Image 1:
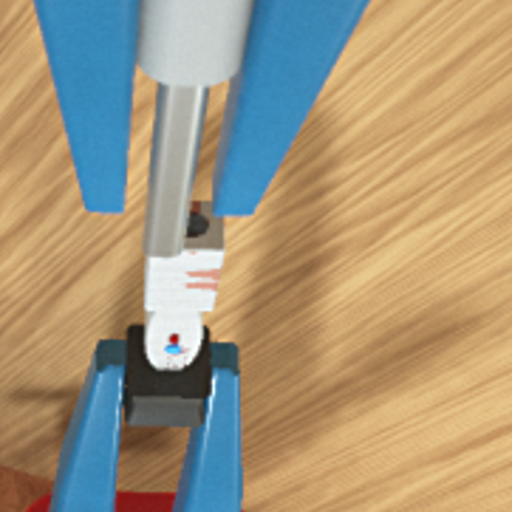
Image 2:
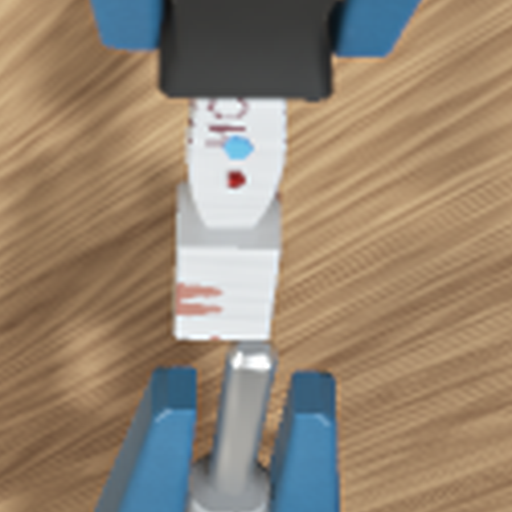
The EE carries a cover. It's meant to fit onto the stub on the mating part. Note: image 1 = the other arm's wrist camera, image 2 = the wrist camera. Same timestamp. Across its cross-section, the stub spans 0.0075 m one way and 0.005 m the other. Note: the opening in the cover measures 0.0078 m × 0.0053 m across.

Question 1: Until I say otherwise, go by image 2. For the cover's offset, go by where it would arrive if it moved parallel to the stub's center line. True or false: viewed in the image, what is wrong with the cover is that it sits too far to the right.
False
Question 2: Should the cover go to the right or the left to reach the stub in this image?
The right
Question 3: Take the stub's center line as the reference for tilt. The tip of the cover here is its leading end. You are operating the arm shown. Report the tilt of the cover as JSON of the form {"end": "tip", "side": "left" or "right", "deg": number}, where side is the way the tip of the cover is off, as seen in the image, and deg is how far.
{"end": "tip", "side": "right", "deg": 2}
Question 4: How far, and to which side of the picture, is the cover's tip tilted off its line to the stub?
2° to the right
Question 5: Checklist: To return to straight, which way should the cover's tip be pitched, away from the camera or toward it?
The tip should be pitched 2° away from the camera.
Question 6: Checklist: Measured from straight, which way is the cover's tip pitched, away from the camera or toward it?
The tip is pitched 2° toward the camera.
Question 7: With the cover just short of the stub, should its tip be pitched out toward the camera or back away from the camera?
Back away from the camera
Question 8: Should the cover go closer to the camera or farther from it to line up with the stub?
Closer
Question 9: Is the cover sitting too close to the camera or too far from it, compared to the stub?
Too far
